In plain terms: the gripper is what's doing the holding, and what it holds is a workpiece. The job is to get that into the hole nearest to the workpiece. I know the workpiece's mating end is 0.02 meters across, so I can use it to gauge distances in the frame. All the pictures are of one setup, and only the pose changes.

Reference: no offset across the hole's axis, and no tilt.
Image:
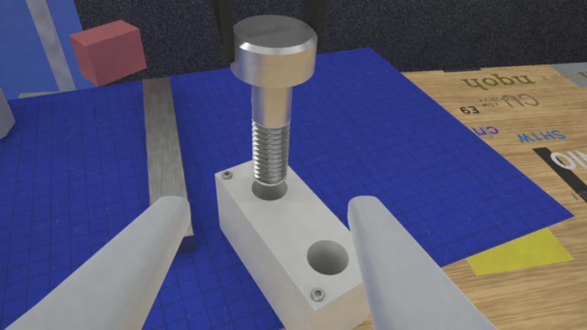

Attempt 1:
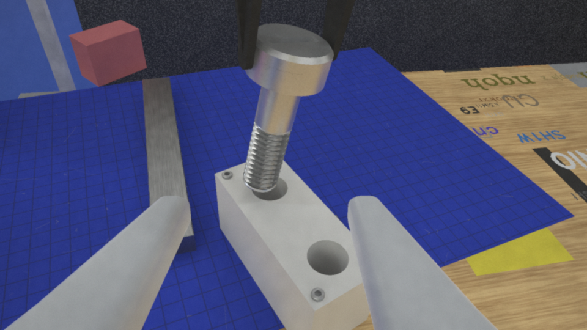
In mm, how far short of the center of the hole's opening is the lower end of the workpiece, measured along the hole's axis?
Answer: 7 mm

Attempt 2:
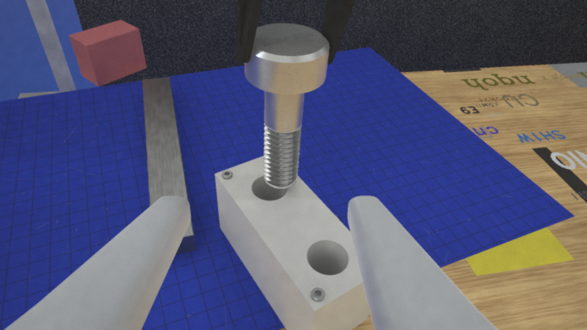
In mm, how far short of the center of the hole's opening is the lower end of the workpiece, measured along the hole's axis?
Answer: 5 mm

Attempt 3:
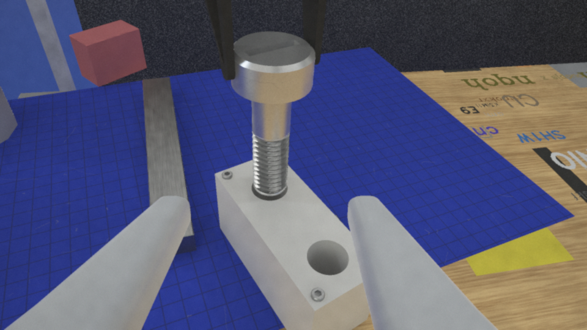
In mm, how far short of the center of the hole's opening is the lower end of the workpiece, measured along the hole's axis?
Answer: 2 mm

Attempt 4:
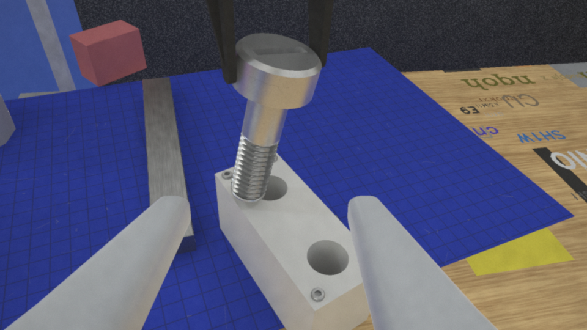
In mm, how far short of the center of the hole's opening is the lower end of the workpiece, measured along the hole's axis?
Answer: 5 mm

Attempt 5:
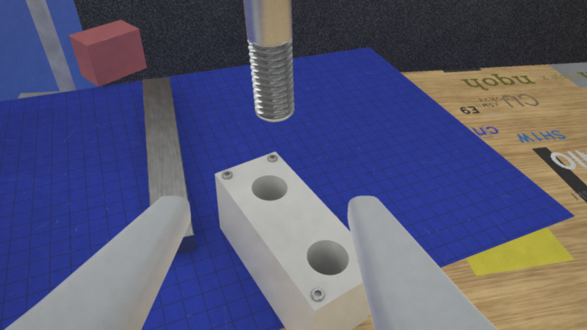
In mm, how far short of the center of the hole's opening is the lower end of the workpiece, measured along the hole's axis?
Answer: 53 mm

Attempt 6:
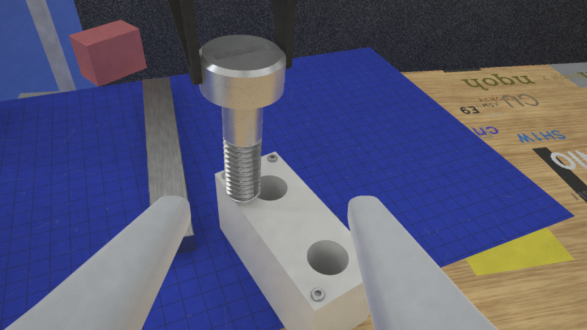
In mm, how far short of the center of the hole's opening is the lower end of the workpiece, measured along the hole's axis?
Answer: 3 mm

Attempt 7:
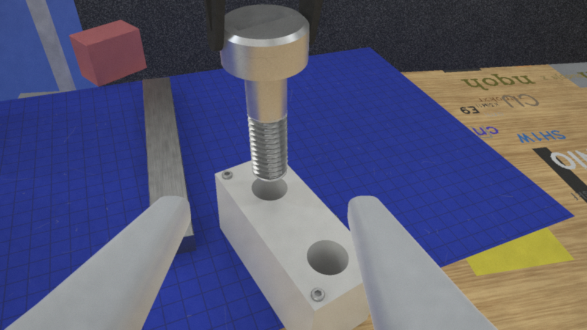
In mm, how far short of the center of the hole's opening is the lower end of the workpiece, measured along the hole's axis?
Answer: 16 mm
